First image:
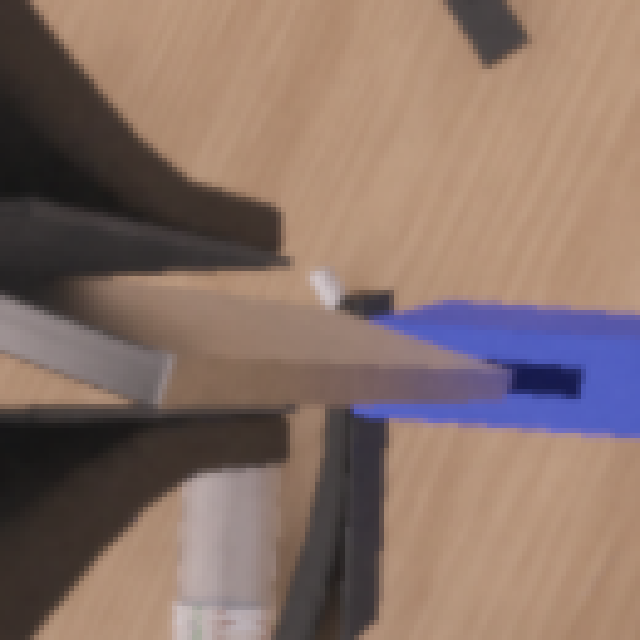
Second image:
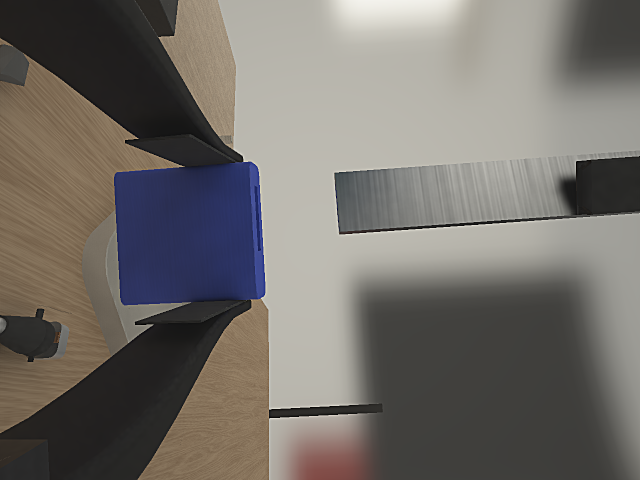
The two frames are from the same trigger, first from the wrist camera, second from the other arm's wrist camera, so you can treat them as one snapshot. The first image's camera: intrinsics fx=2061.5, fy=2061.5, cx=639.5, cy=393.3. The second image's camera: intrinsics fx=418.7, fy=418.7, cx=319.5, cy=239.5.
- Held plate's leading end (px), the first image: (419, 355)
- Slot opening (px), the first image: (495, 376)
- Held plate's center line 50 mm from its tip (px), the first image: (267, 343)
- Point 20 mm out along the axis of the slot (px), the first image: (458, 393)
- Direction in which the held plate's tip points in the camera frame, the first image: [0.12, 0.00, 0.99]
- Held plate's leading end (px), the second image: (336, 203)
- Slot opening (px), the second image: (257, 218)
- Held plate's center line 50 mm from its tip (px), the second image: (499, 191)
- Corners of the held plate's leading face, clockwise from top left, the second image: (334, 172), (339, 231), (338, 234), (334, 176)
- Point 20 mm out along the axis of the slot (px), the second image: (323, 214)
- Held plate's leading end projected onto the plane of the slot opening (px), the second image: (260, 208)
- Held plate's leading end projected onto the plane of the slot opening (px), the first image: (467, 338)
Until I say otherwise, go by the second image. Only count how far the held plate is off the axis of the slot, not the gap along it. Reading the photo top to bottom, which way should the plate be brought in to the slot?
Toward the bottom
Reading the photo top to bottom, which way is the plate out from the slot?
Toward the top
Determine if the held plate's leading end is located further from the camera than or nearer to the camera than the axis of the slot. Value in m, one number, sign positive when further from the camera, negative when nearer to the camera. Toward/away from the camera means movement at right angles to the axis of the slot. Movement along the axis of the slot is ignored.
+0.0042
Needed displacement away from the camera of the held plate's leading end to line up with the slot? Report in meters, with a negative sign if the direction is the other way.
-0.0042
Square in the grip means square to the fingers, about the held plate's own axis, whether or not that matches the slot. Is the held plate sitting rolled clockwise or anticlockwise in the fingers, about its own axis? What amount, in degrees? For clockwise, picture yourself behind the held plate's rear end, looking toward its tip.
Clockwise, 21 degrees
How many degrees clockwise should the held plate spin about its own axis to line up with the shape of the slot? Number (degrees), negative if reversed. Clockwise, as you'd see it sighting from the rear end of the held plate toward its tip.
-15
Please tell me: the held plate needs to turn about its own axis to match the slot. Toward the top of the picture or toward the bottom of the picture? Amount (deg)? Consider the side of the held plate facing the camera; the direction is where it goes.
Down, 15 degrees
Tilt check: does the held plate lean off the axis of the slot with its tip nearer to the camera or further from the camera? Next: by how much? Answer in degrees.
Nearer, 5 degrees
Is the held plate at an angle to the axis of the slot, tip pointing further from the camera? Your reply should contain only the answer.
No
